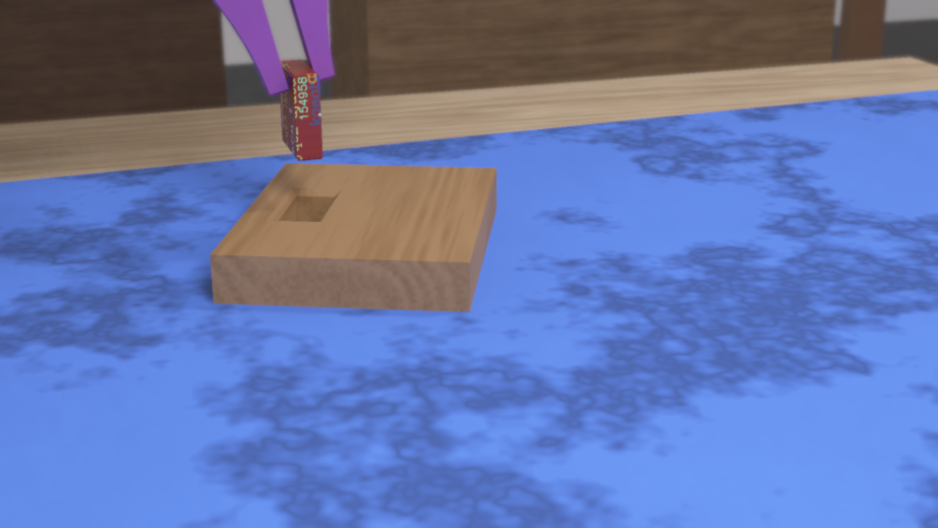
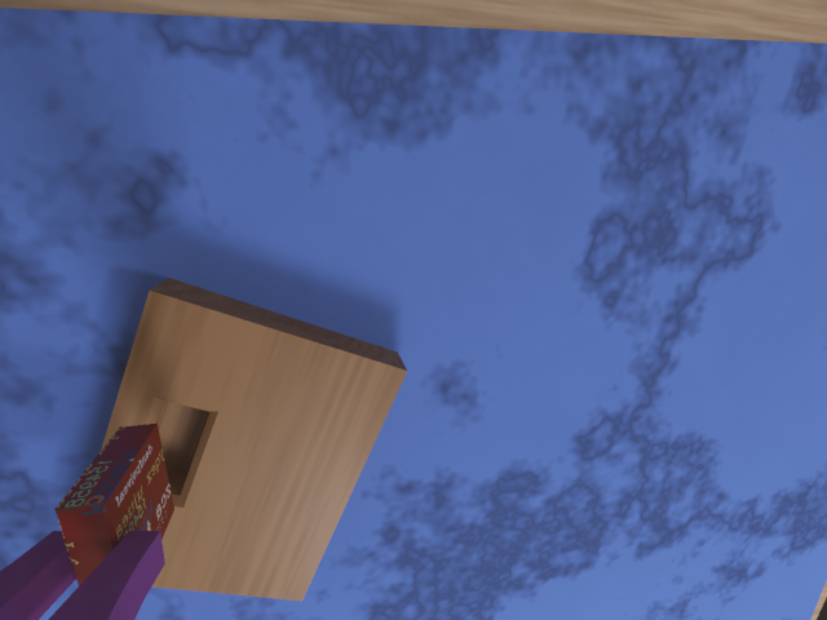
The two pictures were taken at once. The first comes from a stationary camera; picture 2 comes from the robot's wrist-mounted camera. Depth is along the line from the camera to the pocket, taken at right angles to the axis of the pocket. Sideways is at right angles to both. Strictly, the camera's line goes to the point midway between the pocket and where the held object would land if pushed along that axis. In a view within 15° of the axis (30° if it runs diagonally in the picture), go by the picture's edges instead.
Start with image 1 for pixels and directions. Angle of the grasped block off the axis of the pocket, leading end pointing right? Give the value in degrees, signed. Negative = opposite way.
0
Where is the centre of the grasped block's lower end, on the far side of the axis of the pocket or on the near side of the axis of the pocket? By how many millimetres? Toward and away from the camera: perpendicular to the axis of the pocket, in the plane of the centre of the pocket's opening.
Far side, 6.9 mm
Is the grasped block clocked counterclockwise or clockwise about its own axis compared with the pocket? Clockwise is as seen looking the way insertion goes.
Counterclockwise
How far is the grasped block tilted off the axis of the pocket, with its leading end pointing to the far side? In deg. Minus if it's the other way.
0
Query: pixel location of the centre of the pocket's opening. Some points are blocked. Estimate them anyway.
[305, 204]
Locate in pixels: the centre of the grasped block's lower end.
[302, 150]
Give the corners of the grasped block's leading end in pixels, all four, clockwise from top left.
[284, 142], [305, 140], [320, 159], [299, 161]
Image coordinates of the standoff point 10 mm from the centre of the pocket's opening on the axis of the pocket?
[303, 171]
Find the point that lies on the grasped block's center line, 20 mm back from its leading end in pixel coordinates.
[298, 83]
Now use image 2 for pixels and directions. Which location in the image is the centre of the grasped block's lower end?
[149, 468]
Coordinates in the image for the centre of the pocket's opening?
[169, 454]
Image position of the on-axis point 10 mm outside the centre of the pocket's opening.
[156, 480]
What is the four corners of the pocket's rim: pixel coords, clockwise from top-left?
[160, 404], [208, 415], [178, 500], [131, 493]
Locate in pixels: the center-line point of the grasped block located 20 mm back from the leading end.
[108, 541]
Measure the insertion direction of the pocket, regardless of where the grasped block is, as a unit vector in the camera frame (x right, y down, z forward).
[-0.22, -0.30, 0.93]
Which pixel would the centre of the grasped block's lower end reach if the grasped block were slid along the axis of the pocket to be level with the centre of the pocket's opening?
[169, 432]
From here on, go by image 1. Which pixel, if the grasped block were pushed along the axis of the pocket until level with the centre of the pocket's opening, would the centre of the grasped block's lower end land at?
[304, 197]
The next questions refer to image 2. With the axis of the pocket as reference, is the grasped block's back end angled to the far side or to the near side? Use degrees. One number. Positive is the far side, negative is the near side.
0
